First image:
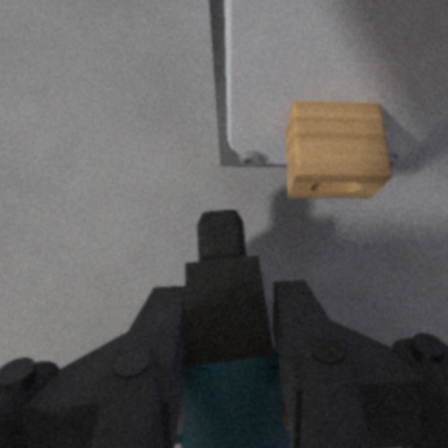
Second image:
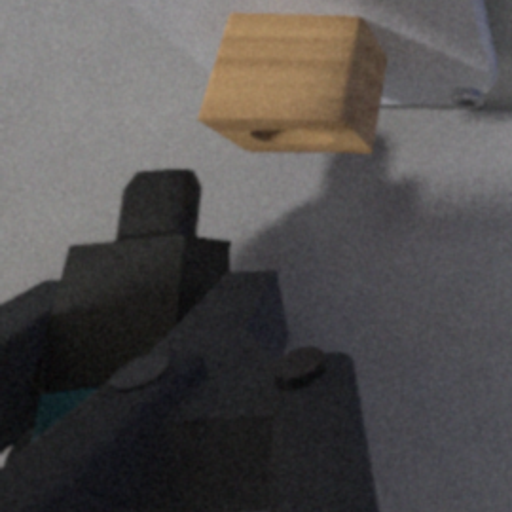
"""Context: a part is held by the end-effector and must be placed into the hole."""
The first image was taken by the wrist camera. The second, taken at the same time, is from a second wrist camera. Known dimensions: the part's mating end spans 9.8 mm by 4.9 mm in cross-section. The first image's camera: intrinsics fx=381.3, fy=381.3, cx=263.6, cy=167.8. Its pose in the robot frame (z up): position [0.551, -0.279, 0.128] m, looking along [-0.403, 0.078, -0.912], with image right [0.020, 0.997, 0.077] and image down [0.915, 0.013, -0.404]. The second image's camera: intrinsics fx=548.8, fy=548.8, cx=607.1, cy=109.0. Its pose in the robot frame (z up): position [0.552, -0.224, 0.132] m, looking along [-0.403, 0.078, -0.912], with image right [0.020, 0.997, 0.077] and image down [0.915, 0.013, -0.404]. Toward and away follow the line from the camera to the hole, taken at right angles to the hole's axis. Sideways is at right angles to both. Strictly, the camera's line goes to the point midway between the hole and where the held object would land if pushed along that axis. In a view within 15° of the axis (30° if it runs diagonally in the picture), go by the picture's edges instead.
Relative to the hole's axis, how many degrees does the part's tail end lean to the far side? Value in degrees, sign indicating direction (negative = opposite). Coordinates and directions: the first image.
7
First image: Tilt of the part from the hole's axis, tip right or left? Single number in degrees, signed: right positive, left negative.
-5
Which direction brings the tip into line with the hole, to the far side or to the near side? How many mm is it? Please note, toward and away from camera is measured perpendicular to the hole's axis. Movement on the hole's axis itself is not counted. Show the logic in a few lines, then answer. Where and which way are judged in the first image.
The first image: tip at [219, 211], hole at [336, 187]
The second image: tip at [165, 172], hole at [292, 137]
Let g be the gap along the axis, d the offset away from the first image's camera, and s the offset to the right in the first image
s ≈ -23.6 mm
In the first image it looks 2.9 mm out along the axis: 0.94 g + 0.34 d + 0.06 s = 2.9
In the second image it looks -14.8 mm across the axis (right is positive): 0.55 d + 0.84 s = -14.8
Solving: g = 1.3 mm, d = 9.1 mm
So: Near side, 9.1 mm
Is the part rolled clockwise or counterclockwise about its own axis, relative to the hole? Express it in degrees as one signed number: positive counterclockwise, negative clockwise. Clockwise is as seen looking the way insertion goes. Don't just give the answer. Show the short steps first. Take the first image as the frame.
Across its tip, its midline runs from [202, 213] to [236, 210]
Matched to the hole, that would run from [202, 213] to [236, 210]
So it's rolled about 0°
So: 0
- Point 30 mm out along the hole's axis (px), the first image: [355, 365]
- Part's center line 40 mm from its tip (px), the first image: [235, 430]
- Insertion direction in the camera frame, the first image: [-0.02, -0.91, 0.40]
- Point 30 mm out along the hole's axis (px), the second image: [233, 393]
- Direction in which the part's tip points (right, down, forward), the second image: [-0.11, -0.95, 0.29]
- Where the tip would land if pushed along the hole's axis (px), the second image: [168, 163]
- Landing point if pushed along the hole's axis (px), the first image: [219, 205]
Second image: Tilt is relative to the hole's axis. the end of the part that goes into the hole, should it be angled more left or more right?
right
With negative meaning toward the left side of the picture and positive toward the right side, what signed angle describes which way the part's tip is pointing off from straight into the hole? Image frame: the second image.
-8°
